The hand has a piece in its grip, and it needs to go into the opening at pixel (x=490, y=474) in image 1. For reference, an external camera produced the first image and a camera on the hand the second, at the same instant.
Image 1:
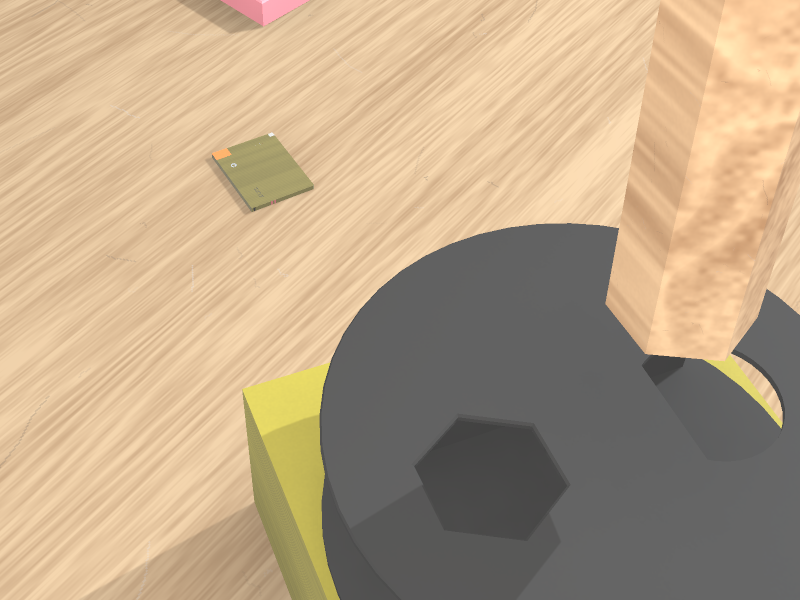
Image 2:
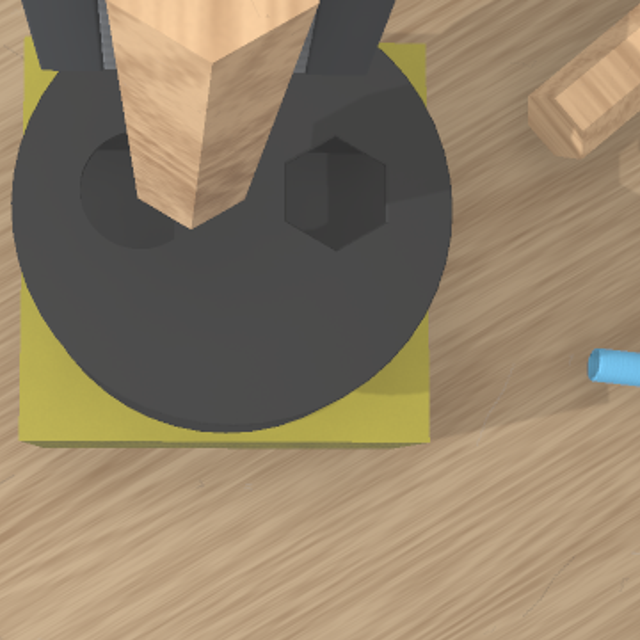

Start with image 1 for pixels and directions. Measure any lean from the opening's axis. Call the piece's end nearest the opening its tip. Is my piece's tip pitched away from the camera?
No.
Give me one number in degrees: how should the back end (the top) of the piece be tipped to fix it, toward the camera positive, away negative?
+4°
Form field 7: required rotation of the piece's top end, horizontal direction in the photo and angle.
Right, 3°
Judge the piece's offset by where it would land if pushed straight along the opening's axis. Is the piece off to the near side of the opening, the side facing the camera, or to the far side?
far
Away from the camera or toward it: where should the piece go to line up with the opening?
Toward it
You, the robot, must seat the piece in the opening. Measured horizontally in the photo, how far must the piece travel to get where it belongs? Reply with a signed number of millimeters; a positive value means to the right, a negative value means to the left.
-26.1 mm
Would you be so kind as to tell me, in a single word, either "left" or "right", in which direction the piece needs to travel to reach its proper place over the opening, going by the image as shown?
left
